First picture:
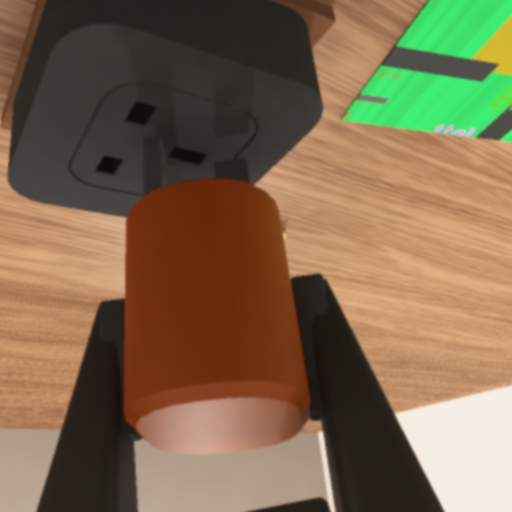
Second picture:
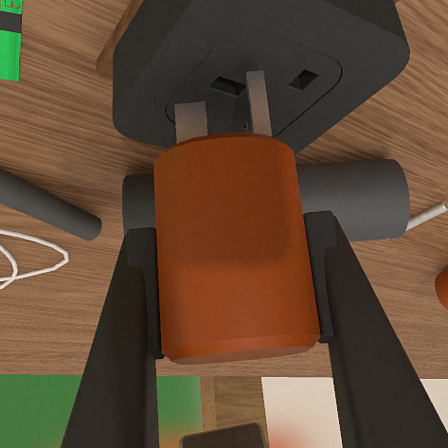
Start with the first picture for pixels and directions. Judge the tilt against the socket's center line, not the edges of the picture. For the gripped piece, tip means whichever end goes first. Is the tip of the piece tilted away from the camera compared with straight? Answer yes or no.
yes
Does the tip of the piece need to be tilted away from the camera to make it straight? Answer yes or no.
no
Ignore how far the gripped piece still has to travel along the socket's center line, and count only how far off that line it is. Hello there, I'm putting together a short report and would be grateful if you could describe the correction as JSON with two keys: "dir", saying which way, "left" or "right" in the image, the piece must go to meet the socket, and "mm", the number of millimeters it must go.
{"dir": "left", "mm": 9.8}
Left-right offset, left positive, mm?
-9.8 mm
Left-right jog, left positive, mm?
9.8 mm
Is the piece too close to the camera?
No.
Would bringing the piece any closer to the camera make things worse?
No
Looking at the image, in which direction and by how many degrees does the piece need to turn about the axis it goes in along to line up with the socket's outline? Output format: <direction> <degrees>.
clockwise 35
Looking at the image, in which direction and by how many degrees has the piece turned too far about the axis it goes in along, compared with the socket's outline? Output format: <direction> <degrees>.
counterclockwise 35
